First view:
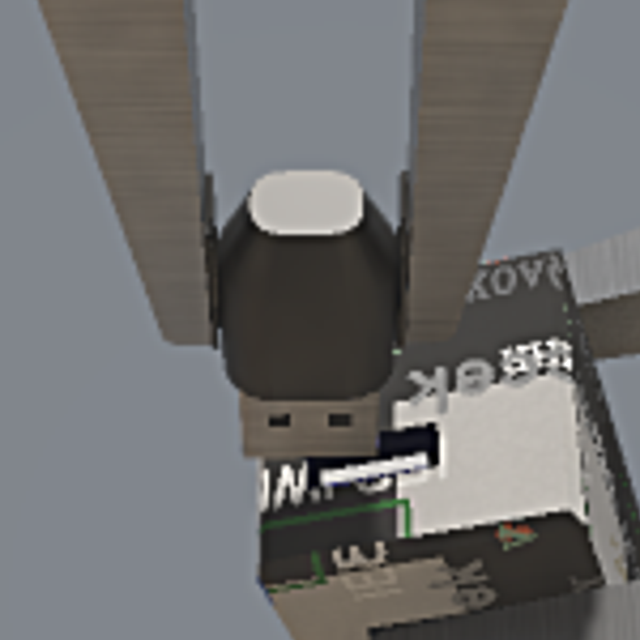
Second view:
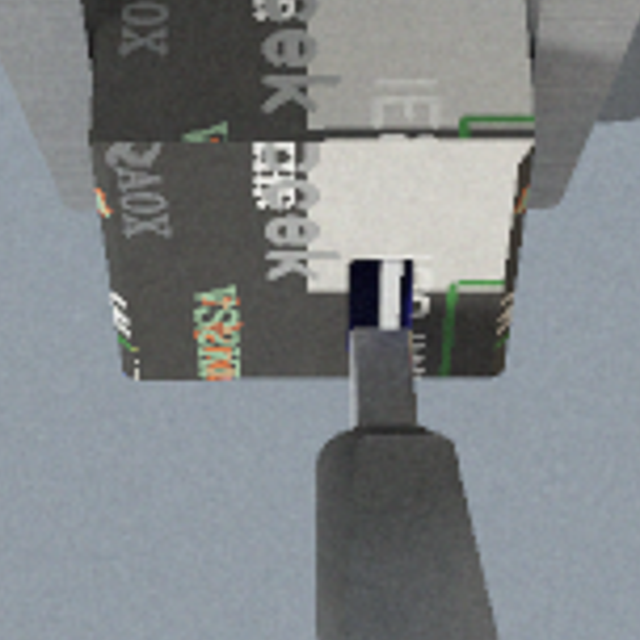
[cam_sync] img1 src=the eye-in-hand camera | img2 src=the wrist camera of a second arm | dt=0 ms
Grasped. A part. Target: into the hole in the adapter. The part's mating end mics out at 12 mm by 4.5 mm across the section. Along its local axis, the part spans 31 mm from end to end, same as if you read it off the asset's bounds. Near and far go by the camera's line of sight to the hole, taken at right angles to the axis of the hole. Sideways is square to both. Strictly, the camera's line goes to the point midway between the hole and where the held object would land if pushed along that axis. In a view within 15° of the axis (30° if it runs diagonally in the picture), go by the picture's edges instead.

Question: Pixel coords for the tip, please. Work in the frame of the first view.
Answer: (310, 438)
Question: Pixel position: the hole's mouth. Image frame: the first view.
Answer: (371, 456)
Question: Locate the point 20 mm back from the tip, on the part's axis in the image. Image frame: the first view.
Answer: (308, 293)
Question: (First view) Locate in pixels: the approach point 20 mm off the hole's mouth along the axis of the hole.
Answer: (306, 321)
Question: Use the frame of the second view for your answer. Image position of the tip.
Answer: (380, 386)
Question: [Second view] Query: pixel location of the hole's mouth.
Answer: (379, 307)
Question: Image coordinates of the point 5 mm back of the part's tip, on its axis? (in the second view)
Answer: (382, 429)
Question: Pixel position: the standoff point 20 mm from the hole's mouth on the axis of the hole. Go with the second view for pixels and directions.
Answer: (385, 533)
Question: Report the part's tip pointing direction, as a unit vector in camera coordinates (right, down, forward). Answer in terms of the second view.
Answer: [-0.02, -0.69, 0.73]
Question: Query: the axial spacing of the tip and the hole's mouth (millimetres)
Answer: 4
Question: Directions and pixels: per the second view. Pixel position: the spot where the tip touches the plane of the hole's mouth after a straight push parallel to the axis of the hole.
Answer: (379, 340)
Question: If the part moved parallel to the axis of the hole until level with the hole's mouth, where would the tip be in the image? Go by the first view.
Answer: (324, 465)
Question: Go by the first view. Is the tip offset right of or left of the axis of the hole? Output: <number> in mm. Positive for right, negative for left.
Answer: -4
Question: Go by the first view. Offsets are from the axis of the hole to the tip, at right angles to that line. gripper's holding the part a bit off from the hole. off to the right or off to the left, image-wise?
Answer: to the left
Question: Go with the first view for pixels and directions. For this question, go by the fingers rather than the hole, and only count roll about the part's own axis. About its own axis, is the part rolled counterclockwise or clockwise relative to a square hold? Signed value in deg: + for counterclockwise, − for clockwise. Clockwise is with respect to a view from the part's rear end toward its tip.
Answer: 0
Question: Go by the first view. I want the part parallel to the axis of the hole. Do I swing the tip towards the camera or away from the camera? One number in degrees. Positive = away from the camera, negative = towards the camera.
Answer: -6
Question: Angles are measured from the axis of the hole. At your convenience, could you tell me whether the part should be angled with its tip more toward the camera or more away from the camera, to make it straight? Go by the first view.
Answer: Toward
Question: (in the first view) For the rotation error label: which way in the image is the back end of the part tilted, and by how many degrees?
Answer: Right, 15°
